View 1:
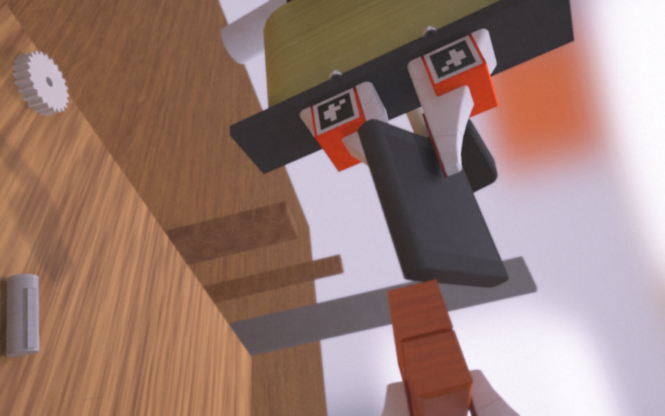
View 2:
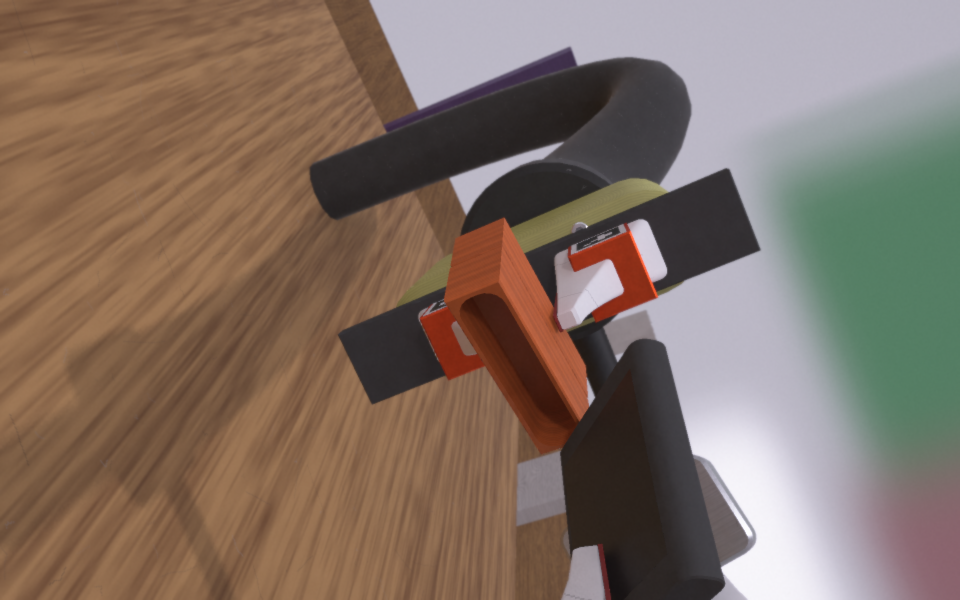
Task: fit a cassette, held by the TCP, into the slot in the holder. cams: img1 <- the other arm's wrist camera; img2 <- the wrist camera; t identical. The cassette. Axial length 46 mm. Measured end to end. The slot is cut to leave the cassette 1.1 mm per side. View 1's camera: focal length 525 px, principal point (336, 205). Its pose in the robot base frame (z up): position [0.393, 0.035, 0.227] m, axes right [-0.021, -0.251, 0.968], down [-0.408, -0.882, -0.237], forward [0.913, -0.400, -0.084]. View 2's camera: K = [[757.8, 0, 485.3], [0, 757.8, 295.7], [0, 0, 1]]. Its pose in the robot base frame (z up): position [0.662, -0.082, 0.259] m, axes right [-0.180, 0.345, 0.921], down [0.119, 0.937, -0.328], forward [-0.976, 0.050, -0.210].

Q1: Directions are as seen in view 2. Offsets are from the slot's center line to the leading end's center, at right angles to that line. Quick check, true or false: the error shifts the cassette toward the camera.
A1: False
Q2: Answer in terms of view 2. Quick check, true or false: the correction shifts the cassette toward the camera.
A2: True
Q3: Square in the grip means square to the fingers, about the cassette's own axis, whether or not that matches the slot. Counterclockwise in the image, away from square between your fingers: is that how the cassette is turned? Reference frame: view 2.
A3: No
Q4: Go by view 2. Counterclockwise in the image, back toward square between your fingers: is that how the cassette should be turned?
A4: Yes
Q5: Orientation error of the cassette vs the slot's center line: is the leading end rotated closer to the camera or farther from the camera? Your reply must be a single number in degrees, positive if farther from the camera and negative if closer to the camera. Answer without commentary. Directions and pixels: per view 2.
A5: -10.9
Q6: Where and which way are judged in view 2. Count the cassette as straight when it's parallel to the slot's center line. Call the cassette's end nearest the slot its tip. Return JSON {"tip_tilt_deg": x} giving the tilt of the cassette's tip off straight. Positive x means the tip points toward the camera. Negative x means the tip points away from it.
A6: {"tip_tilt_deg": 10.9}
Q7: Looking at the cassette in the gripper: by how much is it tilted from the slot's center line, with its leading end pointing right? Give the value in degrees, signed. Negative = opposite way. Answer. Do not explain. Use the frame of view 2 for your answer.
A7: -3.1
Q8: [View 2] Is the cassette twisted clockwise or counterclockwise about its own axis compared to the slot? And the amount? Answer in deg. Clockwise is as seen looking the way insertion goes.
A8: 44.5 degrees clockwise
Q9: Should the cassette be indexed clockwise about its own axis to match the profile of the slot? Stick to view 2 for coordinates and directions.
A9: no
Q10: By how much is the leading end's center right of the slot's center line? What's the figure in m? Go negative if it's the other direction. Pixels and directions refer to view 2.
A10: 0.017
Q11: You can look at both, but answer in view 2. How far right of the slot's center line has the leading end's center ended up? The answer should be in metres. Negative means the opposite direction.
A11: 0.017
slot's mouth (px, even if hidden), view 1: (414, 325)
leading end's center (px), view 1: (460, 279)
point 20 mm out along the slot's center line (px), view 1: (395, 265)
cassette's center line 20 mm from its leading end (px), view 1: (436, 213)
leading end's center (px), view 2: (608, 404)
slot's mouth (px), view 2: (521, 374)
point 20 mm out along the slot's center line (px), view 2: (519, 443)
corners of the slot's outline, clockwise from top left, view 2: (452, 305), (496, 287), (584, 437), (543, 450)
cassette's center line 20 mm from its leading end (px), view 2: (623, 491)
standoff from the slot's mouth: 0.005 m
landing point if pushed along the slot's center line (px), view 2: (607, 389)
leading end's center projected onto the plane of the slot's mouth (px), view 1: (466, 294)
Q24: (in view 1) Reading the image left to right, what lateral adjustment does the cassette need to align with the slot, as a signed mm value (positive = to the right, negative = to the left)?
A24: -16 mm
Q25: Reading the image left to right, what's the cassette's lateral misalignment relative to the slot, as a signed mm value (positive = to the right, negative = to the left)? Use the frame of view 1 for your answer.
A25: +16 mm
